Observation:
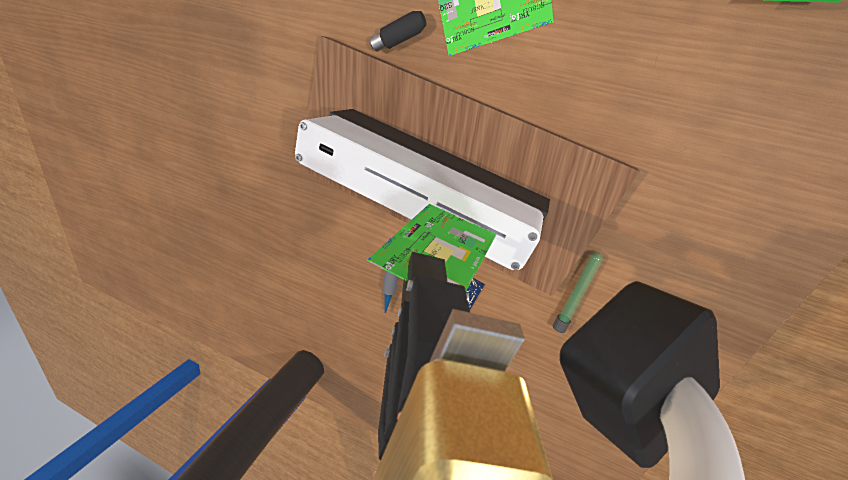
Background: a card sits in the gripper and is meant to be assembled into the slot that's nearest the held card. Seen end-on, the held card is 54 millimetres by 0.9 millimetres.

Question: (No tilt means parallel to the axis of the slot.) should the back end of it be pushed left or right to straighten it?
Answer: right

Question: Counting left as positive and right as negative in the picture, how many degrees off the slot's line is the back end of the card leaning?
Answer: 2.9°

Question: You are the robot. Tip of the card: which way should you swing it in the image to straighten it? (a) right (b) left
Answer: b

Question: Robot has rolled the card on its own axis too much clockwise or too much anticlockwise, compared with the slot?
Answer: anticlockwise

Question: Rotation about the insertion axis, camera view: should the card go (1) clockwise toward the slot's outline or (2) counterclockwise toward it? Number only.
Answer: 1

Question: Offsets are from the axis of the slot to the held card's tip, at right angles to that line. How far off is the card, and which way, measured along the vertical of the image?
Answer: 2 mm toward the top

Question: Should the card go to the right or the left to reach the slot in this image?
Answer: The right

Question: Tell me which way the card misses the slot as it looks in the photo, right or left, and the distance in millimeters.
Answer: Left, 5 millimeters

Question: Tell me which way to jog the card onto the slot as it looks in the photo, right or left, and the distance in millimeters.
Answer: Right, 5 millimeters

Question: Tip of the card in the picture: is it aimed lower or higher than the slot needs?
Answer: higher

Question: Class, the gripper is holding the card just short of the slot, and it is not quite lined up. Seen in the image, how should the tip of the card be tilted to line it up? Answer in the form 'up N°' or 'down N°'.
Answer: down 3.3°

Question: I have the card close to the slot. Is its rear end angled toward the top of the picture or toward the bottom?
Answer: Bottom
